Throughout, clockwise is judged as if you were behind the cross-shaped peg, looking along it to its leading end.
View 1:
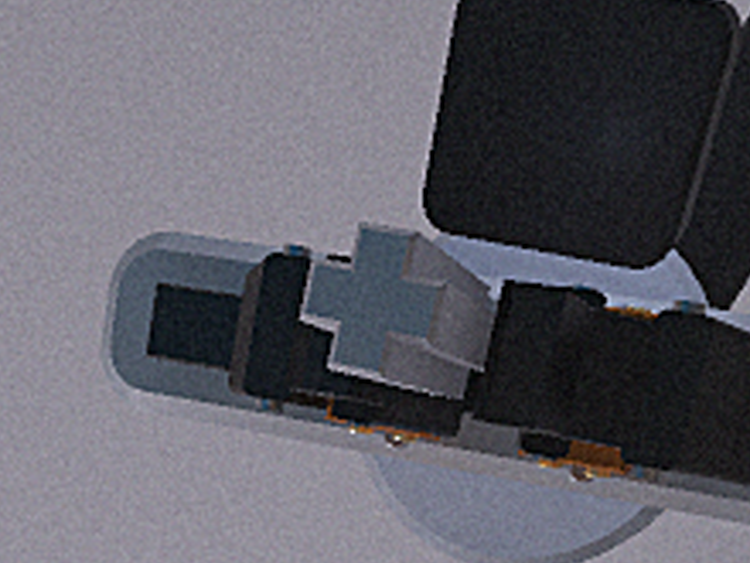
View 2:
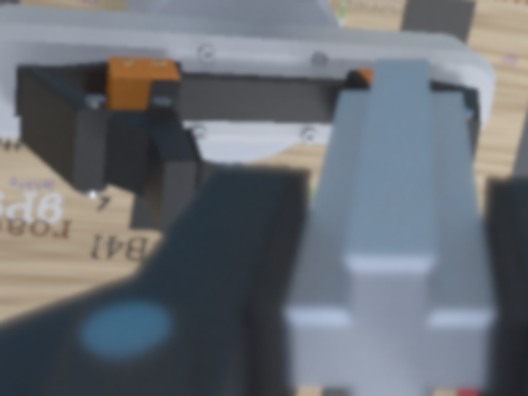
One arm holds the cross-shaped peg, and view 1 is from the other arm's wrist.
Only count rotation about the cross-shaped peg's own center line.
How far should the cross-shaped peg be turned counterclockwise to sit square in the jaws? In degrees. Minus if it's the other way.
-2
